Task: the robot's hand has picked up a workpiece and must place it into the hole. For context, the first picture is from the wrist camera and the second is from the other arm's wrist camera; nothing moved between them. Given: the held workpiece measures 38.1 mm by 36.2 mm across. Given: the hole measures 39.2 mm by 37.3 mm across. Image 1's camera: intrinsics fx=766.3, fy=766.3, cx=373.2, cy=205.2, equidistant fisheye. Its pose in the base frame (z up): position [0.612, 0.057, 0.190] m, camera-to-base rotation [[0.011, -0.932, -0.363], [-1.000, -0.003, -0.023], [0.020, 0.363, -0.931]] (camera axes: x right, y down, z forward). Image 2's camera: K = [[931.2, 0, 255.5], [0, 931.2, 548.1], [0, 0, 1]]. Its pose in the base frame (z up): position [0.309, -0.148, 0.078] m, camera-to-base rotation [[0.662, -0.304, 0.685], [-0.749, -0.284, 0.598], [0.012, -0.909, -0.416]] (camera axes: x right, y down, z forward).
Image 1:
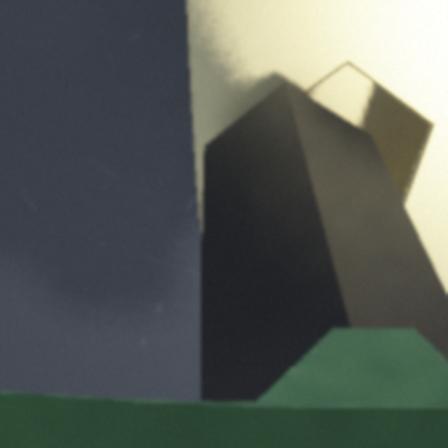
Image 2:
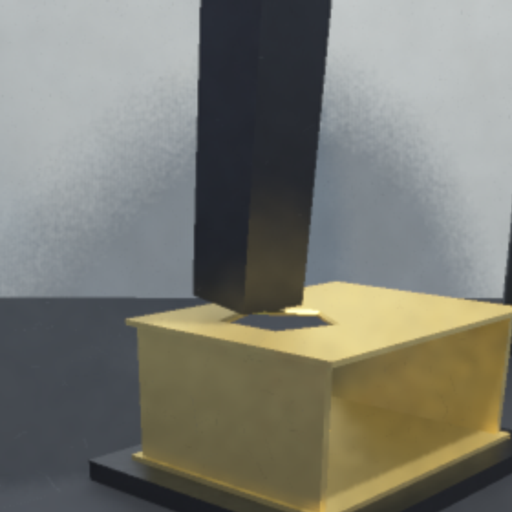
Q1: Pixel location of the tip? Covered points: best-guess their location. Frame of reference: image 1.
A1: [288, 164]

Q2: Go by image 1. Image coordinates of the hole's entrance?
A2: [347, 150]

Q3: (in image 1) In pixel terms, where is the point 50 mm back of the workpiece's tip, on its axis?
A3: [314, 284]

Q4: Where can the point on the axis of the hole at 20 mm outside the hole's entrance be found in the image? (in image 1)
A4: [346, 178]

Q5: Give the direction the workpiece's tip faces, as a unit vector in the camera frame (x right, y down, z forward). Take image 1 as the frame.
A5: [-0.19, -0.46, 0.87]

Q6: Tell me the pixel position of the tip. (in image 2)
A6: [249, 294]

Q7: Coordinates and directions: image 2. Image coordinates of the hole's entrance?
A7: [280, 318]

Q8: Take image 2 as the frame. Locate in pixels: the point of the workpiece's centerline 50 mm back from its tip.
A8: [258, 141]

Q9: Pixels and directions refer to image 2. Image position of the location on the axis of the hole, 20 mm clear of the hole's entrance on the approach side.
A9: [281, 258]

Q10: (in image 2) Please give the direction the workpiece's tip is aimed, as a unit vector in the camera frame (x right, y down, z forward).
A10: [-0.06, 0.81, 0.58]

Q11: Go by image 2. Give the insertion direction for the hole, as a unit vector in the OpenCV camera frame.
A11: [-0.01, 0.91, 0.42]

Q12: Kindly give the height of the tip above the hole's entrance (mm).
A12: 7 mm

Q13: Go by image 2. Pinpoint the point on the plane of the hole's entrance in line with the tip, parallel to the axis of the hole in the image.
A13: [248, 314]

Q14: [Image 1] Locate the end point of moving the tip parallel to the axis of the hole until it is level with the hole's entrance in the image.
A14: [291, 155]

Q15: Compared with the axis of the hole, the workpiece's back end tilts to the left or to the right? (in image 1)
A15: right

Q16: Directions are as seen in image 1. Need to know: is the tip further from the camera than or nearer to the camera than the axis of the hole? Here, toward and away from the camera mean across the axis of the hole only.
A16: further

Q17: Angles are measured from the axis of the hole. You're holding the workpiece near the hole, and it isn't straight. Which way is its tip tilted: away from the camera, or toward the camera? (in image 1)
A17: toward

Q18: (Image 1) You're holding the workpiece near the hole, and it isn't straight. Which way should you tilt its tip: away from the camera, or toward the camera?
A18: away

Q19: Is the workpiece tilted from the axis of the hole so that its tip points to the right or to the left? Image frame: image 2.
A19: left

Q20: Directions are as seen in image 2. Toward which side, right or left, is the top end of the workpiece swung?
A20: right
